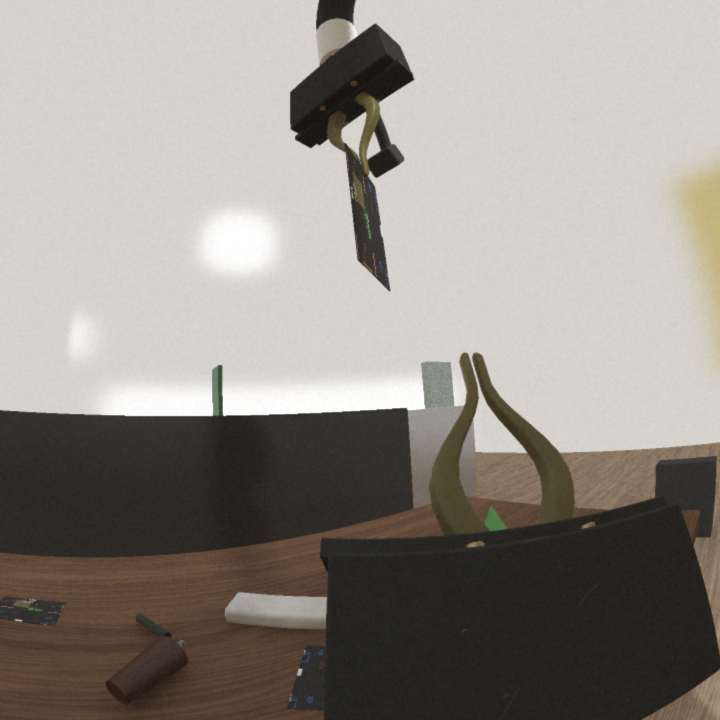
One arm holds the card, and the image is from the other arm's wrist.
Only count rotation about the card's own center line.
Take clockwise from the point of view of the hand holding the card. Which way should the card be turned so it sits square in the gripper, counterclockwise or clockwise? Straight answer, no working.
Clockwise
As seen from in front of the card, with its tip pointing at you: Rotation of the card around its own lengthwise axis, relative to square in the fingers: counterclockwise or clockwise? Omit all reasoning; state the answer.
Clockwise
